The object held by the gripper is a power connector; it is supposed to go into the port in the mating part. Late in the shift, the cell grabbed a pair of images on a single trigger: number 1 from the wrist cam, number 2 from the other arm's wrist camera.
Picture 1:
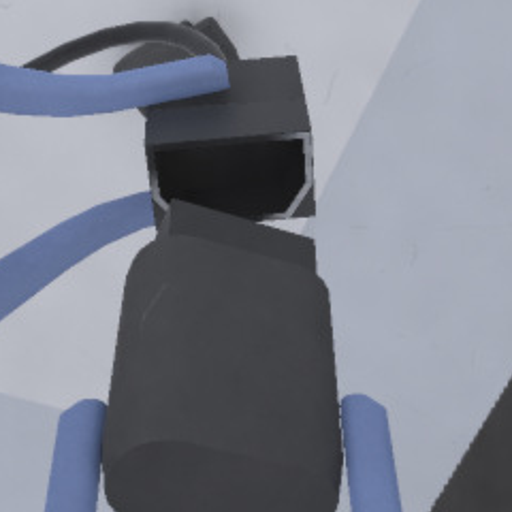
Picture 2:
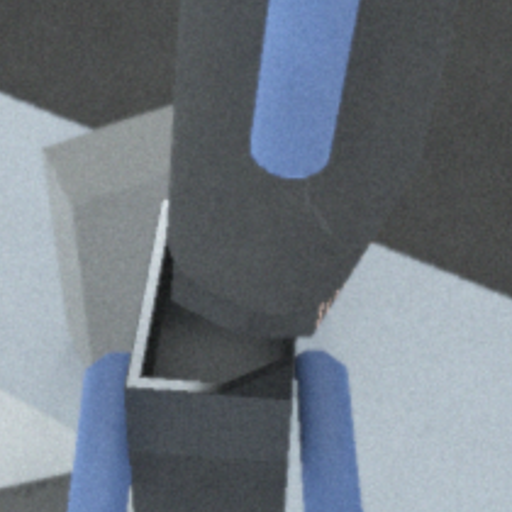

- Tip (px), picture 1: (229, 249)
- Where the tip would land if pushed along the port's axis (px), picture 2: (286, 305)
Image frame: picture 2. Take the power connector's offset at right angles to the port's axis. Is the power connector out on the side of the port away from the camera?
No
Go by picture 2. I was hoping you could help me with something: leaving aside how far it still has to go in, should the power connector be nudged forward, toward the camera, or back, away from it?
back
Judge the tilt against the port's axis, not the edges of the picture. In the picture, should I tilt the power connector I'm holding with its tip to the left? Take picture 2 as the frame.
No
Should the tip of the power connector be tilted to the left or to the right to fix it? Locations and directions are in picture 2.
The tip should be tilted to the right.
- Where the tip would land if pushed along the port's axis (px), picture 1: (227, 218)
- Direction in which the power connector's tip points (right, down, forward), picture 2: [-0.10, 0.76, 0.64]
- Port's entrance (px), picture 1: (232, 181)
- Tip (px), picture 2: (288, 251)
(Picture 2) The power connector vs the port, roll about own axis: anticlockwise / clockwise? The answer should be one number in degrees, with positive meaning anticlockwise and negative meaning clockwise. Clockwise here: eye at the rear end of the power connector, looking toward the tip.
-24
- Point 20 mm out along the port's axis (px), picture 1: (238, 266)
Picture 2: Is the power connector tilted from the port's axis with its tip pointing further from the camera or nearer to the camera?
Further
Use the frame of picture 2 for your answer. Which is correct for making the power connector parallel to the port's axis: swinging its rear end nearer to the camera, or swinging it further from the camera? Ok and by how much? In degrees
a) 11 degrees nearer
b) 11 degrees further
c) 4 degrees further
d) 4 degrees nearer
c
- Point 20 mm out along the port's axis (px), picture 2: (221, 138)
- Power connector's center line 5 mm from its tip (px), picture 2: (294, 216)
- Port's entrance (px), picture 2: (221, 290)
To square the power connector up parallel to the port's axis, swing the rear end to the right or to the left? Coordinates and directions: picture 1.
Right
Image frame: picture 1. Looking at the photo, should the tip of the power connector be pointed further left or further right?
It should be pointed further left.
